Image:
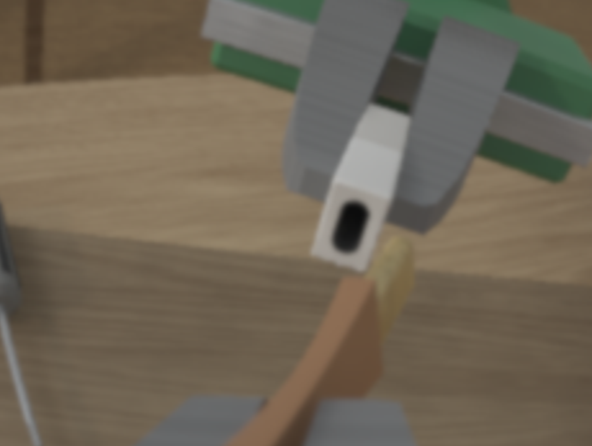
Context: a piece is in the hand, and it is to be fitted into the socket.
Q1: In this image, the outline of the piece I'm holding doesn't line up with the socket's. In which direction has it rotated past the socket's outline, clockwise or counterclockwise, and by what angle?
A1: Counterclockwise, 21°.
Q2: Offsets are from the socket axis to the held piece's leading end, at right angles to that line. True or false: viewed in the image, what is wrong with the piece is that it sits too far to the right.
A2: True
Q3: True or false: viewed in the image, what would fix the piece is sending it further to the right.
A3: False
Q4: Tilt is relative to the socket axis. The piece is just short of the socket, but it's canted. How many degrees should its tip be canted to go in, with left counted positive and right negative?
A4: +11°
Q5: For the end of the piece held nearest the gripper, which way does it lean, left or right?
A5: left
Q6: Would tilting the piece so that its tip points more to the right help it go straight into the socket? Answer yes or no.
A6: no
